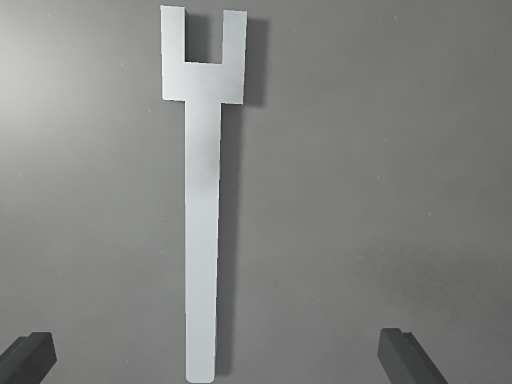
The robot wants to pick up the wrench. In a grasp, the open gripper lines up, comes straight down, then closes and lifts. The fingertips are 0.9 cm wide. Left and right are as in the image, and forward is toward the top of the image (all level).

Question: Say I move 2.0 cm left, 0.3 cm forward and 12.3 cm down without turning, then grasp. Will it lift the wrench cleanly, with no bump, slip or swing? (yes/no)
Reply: no

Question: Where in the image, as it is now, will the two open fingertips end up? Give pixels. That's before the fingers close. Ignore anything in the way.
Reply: (131, 215) and (282, 214)

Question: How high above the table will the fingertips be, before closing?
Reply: 2.0 cm

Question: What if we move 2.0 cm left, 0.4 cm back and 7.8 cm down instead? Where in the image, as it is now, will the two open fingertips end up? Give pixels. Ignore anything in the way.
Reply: (104, 252) and (290, 251)
